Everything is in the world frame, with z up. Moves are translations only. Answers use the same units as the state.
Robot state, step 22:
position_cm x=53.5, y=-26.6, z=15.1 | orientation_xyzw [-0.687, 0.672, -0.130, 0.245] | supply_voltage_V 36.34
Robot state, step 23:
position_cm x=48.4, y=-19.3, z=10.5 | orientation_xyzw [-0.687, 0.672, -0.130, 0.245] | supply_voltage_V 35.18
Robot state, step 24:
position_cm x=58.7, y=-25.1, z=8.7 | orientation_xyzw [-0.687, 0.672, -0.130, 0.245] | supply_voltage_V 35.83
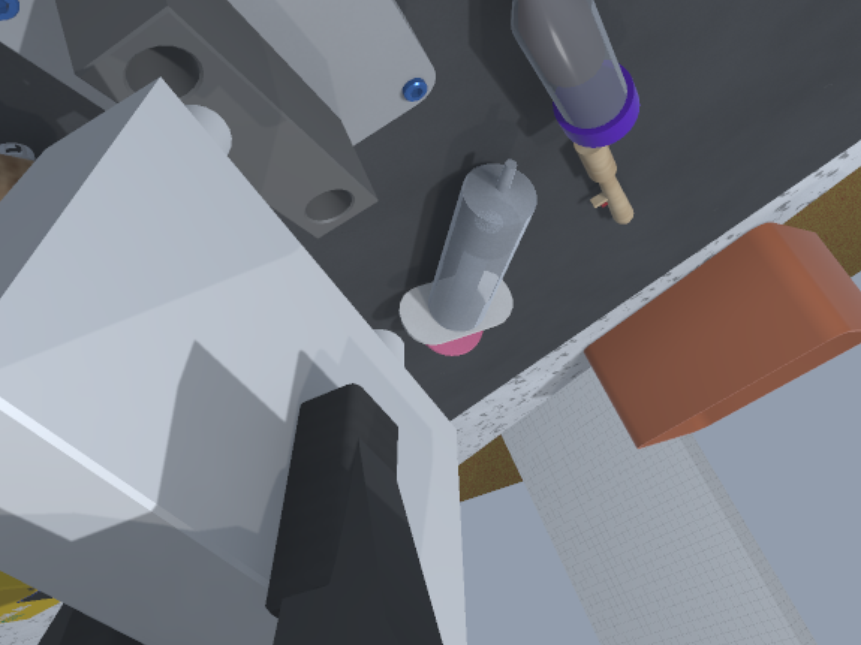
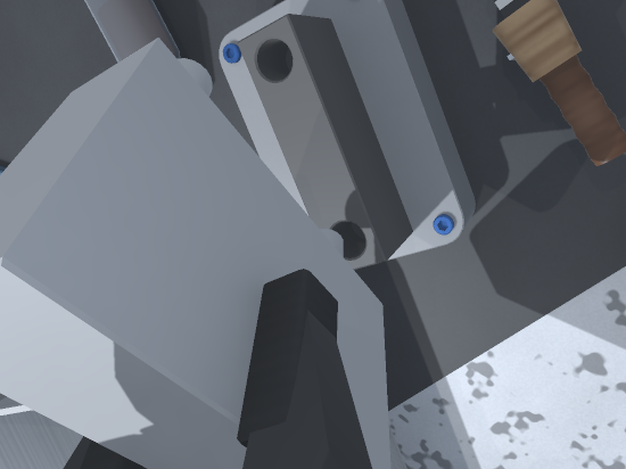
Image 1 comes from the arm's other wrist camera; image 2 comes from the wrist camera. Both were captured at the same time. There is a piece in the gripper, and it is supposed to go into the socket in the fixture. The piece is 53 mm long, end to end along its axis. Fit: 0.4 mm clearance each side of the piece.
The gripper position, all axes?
x=58.7, y=-25.1, z=8.7

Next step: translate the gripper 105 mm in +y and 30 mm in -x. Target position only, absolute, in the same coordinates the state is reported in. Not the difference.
x=55.7, y=-14.6, z=8.7

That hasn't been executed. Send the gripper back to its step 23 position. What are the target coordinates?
x=48.4, y=-19.3, z=10.5

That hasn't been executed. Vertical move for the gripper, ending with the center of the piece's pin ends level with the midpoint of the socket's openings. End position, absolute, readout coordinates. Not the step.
x=58.7, y=-25.1, z=6.8
